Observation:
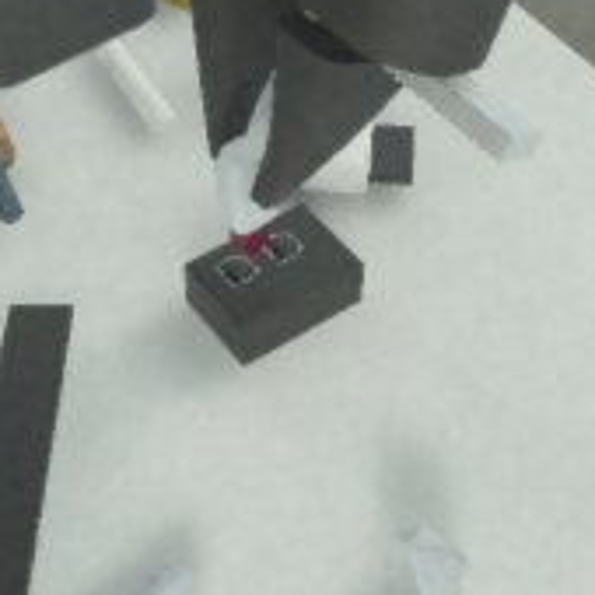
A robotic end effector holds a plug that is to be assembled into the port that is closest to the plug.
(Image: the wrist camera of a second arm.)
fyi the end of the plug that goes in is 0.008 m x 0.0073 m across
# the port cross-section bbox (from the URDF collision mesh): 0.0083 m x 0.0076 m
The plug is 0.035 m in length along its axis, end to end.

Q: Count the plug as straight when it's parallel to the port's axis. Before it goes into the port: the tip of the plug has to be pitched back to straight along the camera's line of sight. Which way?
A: Toward the lens
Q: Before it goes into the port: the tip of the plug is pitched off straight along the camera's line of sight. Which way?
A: Away from the lens
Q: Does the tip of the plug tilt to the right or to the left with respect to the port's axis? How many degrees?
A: Right, 3°
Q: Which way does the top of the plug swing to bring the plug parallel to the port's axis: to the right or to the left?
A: Right
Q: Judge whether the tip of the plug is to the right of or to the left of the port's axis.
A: Right
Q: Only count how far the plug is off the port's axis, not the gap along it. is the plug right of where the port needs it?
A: yes
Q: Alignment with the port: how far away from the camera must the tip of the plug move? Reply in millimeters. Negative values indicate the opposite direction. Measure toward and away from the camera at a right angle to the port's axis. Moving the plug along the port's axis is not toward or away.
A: -1.8
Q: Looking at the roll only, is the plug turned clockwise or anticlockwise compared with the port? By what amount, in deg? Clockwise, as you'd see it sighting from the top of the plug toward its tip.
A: Can't tell exactly from this view: probably between 28° clockwise and 7° anticlockwise. A closer look or another angle would help.
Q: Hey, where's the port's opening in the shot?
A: (237, 270)
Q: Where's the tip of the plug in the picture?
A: (250, 241)
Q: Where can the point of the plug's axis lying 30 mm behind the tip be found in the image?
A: (242, 166)
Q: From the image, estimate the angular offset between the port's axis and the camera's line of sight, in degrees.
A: 41°
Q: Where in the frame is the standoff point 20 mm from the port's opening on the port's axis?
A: (236, 216)
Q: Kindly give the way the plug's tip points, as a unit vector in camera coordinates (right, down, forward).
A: [0.06, 0.58, 0.81]
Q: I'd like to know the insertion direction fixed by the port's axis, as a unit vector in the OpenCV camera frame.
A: [0.01, 0.68, 0.74]
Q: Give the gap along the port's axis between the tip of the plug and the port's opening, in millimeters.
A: 9.0 mm
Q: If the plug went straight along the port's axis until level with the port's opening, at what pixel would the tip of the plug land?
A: (251, 264)
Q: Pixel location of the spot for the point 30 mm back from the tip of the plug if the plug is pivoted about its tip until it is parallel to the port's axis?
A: (249, 155)
